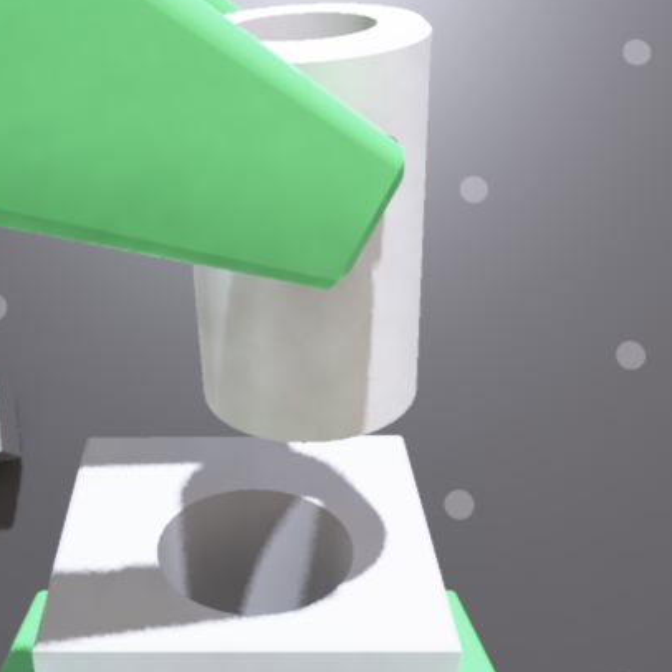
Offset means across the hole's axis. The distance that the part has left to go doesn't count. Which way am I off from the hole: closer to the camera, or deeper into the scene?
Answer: Closer to the camera.
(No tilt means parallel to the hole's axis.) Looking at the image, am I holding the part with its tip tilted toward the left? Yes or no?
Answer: No
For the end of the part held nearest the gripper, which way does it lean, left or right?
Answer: left
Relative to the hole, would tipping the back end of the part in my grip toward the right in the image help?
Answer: Yes
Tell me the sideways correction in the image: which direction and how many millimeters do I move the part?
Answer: Left, 5 mm
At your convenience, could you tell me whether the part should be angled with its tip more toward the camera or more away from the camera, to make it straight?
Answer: Toward
